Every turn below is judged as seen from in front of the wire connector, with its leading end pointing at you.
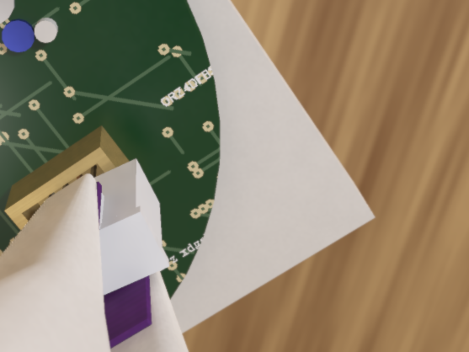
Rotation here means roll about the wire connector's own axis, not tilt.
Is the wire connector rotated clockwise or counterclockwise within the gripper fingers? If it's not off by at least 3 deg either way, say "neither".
counterclockwise
